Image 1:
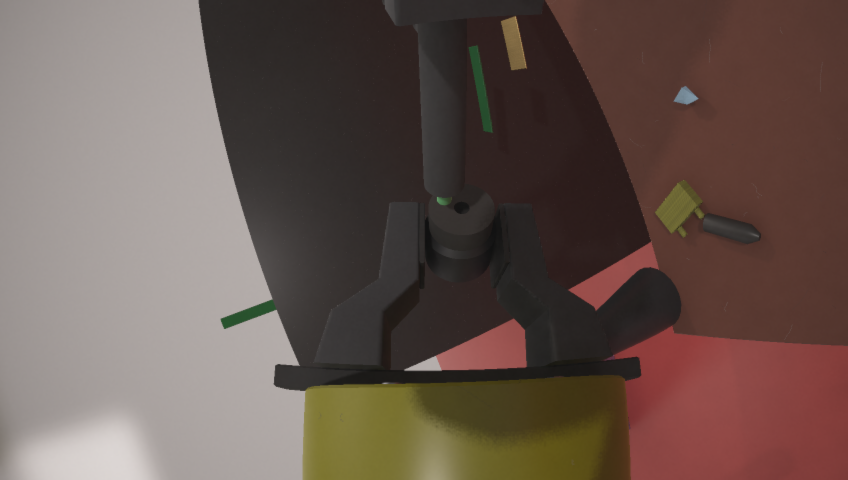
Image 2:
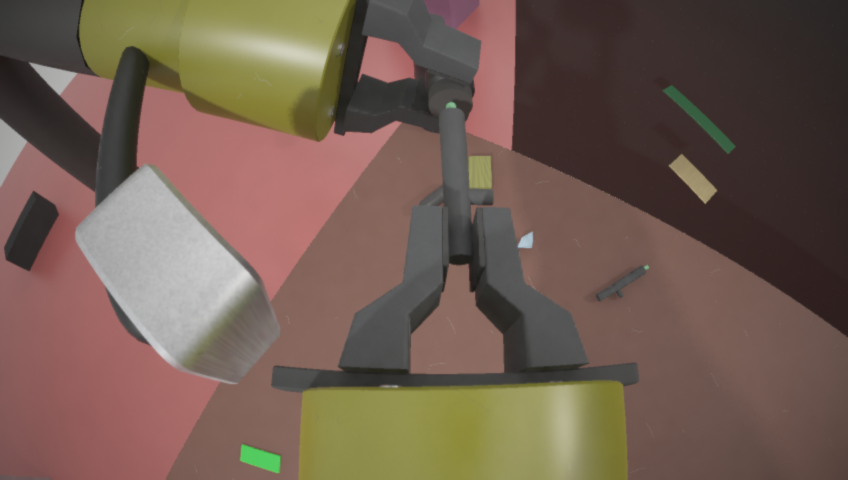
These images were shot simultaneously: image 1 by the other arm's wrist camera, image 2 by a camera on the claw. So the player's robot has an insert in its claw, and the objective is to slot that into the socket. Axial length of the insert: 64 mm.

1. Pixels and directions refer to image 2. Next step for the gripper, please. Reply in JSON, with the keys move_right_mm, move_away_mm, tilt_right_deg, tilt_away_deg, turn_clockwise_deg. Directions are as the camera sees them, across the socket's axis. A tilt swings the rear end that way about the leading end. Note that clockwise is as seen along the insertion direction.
{"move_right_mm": 0.0, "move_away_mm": 5.1, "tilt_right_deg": -1, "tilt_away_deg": 1, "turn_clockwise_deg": 0}
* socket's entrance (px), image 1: (461, 207)
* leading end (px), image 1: (444, 199)
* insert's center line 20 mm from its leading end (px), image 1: (443, 137)
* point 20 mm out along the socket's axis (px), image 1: (465, 151)
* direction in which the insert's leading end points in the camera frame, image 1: [0.04, 0.57, 0.82]
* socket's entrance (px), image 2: (450, 105)
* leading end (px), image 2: (450, 105)
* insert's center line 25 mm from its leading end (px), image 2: (454, 155)
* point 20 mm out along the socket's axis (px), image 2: (452, 142)
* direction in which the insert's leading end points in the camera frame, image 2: [0.00, -0.89, 0.46]
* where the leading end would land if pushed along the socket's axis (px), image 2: (450, 96)
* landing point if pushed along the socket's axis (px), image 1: (444, 213)
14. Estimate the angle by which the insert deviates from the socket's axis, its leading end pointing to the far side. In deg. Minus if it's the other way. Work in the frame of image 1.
0
